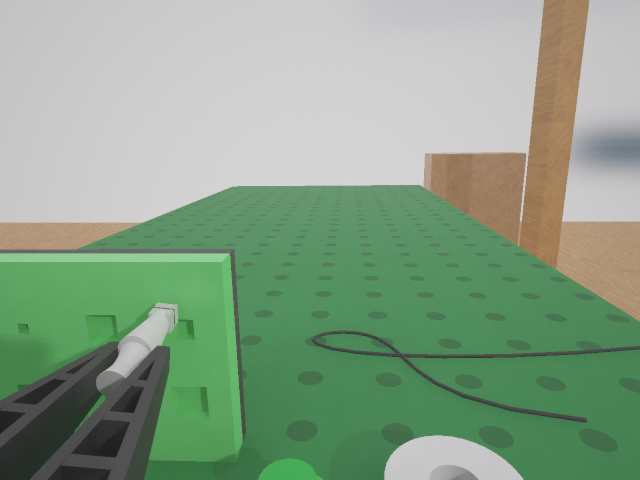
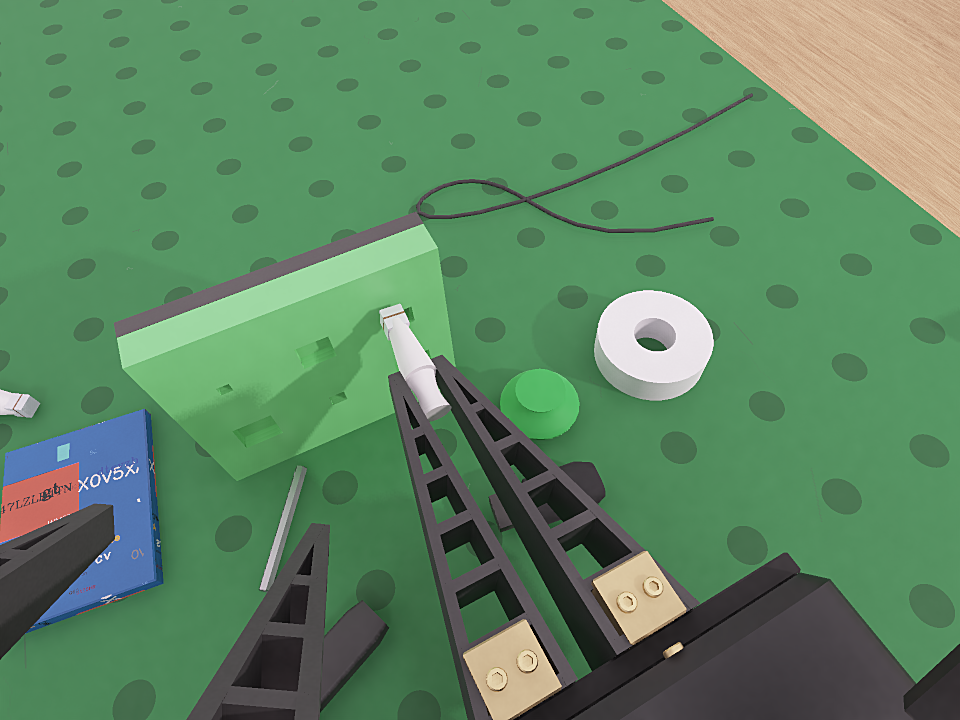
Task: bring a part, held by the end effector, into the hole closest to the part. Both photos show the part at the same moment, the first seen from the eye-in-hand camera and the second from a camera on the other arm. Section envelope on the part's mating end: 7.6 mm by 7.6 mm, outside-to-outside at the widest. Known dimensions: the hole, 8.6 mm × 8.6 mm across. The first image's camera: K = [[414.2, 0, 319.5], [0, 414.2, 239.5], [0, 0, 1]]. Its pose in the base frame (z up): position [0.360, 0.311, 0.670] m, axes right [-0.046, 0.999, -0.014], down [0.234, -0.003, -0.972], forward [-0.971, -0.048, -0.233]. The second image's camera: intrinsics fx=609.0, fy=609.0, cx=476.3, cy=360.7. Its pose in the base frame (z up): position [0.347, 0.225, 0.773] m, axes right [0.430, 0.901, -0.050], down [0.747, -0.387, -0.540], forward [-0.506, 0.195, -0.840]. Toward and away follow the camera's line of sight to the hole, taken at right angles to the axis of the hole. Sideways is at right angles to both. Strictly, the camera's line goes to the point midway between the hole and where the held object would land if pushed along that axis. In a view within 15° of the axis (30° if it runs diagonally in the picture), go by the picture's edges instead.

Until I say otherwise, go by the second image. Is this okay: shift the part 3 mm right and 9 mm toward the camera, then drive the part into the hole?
Not yet. That move goes the wrong way. Tilt the part's rear end 8° toward the camera, pivoting on its tip. Roll it 7° counterclockwise, as seen from its rear end. Shift the part 3 mm right and 9 mm away from the camera. Then push it straight in.
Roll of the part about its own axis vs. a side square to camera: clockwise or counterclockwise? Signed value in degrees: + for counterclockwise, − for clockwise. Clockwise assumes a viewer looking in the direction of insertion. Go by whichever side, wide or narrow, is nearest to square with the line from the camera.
-13
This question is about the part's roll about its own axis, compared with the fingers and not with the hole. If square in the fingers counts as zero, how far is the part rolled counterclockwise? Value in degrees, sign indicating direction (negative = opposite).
0
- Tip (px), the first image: x=168, y=311
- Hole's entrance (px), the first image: x=182, y=329
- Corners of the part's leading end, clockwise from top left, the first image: x=157, y=302, x=177, y=304, x=178, y=321, x=158, y=319
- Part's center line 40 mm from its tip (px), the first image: x=114, y=384
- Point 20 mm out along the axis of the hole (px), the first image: x=161, y=355
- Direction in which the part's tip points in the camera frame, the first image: [0.05, -0.37, 0.93]
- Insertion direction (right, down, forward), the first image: [0.05, -0.23, 0.97]
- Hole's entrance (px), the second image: x=402, y=318
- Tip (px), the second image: x=389, y=312
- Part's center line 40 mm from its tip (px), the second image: x=436, y=411
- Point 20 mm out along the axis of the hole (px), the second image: x=423, y=359
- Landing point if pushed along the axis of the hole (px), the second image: x=387, y=307
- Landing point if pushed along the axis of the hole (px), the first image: x=170, y=309
